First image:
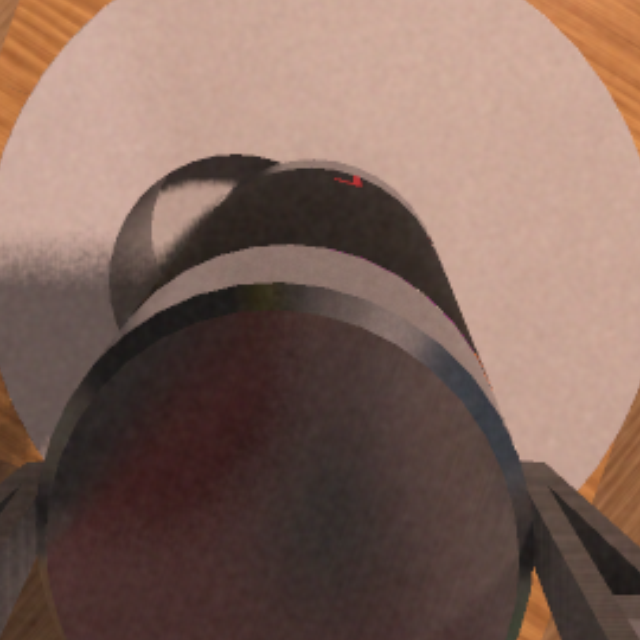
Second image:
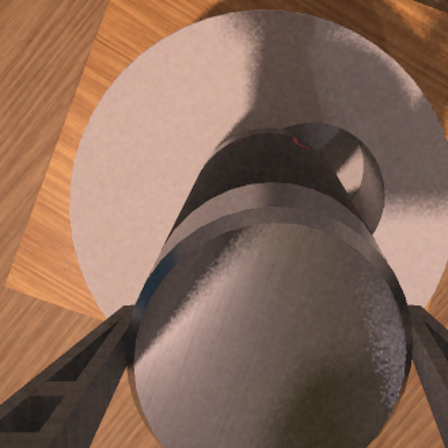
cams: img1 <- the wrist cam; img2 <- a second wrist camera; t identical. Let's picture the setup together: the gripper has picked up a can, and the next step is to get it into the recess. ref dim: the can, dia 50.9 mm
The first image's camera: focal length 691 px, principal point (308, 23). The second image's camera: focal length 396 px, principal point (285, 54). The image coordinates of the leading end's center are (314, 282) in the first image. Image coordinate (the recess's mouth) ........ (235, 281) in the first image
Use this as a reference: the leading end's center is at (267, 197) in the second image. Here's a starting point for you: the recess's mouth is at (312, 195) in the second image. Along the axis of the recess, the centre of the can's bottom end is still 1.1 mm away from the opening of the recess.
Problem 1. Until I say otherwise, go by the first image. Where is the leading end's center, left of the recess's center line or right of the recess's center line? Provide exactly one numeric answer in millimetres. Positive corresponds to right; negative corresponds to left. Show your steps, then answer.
Leading end at (314, 282), recess at (235, 281)
Gap along the axis ≈ 1.1 mm
Pushed straight in, it lands at (314, 280)
Its miss has a component of 77.4 px right
Scale that way ≈ 4.86 px/mm
Offset = 77.4 / 4.86 = 15.9 mm
Answer: +15.9
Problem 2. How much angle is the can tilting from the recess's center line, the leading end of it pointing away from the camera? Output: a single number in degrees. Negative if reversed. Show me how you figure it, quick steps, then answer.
If it were straight, the can would be seen about 20° from end-on
It's seen about 20° from end-on
Its tail end leans 20 - 20 = 0°
Answer: 0
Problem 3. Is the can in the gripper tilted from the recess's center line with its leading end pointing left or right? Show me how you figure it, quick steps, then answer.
Leading end at (314, 282)
50 mm back along its center line: (295, 418)
If it were straight, that would be at (309, 422)
The difference has a component of 14.6 px left
At about 7.59 px/mm, that's 14.6 / 7.59 = 1.9 mm
Its tail end leans asin(1.9 / 50) = 2° that way, so its leading end points right
Answer: Right
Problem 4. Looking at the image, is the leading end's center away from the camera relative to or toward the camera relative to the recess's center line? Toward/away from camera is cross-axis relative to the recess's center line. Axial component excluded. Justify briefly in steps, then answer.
The first image: leading end at (314, 282), recess at (235, 281)
The second image: leading end at (267, 197), recess at (312, 195)
Let g be the gap along the axis, d the offset away from the first image's camera, and s the offset to the right in the first image
s ≈ 15.9 mm
In the first image it looks -4.9 mm out along the axis: 0.36 g + 0.92 d - 0.13 s = -4.9
In the second image it looks -3.0 mm out along the axis: 0.35 g - 0.85 d - 0.39 s = -3.0
Solving: g = 0.9 mm, d = -3.4 mm
Answer: Toward
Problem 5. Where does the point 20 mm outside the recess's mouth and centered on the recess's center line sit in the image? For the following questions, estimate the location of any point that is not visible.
(221, 323)
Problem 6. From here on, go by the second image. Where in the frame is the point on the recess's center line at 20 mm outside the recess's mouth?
(318, 218)
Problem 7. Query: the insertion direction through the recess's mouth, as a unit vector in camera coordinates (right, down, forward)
[-0.02, -0.01, 1.00]
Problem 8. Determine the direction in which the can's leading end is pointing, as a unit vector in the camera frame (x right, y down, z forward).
[-0.06, -0.01, 1.00]
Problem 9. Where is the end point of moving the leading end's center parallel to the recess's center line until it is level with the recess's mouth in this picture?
(267, 196)
